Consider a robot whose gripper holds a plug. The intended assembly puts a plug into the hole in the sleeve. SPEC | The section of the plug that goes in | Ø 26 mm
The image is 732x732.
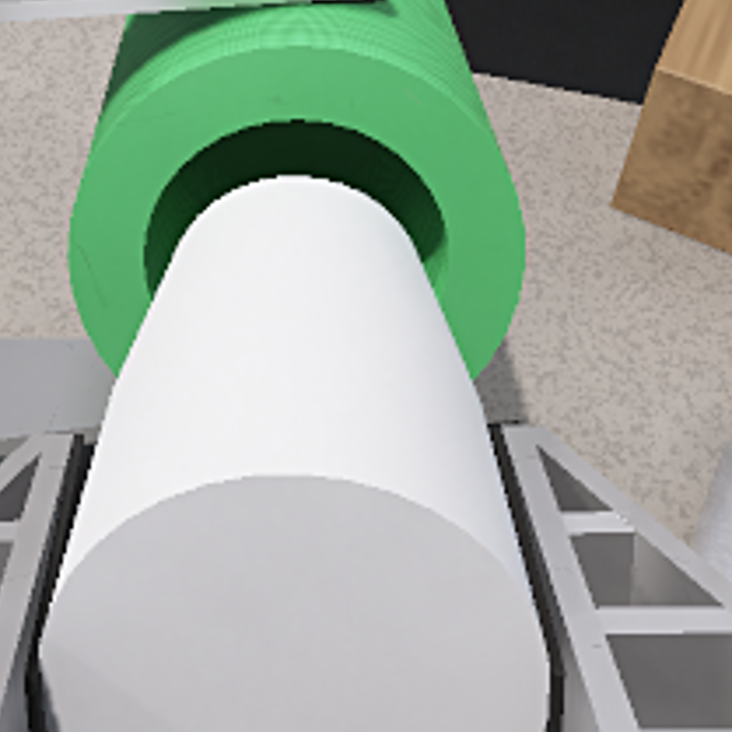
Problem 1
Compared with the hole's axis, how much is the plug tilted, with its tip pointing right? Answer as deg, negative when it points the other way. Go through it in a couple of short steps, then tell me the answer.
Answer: Tip at x=296, y=293
30 mm back along its center line: x=293, y=542
If it were straight, that would be at x=306, y=542
The difference has a component of 13.2 px left
At about 16.28 px/mm, that's 13.2 / 16.28 = 0.8 mm
Its rear end leans asin(0.8 / 30) = 2° that way, so its tip points right
=> 2
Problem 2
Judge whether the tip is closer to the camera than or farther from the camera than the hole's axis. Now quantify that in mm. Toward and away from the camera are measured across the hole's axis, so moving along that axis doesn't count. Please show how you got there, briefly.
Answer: Tip at x=296, y=293, hole at x=296, y=260
Gap along the axis ≈ 9.3 mm
Pushed straight in, it lands at x=293, y=239
Its miss has a component of 21.6 px closer to the camera
Scale that way ≈ 10.19 px/mm
Offset = 21.6 / 10.19 = 2.1 mm
=> closer, 2.1 mm
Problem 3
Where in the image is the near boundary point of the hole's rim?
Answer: x=290, y=119
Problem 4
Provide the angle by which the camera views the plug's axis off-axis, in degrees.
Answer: 30°
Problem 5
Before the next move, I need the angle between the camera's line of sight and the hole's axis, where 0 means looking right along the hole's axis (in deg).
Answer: 29°
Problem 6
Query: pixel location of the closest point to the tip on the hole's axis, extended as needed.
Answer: x=298, y=316
